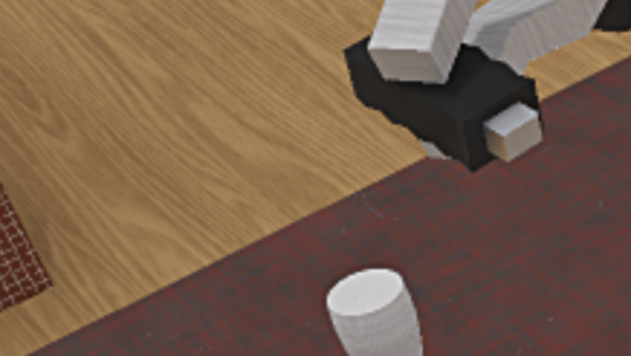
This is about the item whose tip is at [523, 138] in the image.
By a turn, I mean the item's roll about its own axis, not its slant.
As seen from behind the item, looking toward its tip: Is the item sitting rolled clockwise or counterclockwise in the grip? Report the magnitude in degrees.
15 deg counterclockwise
